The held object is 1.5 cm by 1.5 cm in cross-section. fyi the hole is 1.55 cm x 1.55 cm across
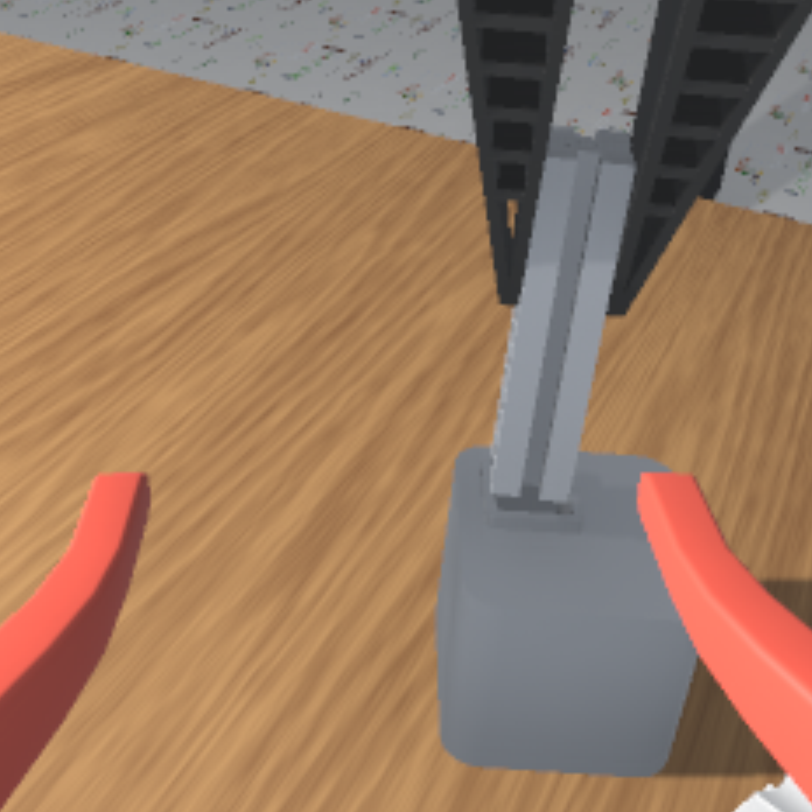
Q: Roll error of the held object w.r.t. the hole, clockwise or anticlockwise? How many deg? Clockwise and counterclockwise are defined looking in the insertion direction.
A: 5 deg clockwise
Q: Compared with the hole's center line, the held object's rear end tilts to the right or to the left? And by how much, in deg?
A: 0 deg
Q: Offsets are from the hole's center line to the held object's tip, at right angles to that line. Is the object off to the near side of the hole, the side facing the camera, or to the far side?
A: near
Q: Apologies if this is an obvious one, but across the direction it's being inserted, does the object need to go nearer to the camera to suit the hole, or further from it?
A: further
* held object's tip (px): [528, 474]
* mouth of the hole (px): [531, 488]
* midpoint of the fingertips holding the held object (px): [561, 291]
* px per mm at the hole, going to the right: 4.9
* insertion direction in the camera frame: [-0.06, 0.85, 0.53]
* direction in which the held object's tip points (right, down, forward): [-0.06, 0.84, 0.53]
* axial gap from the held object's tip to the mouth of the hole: 7.5 mm
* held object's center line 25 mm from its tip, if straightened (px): [546, 369]
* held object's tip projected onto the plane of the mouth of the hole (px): [523, 504]
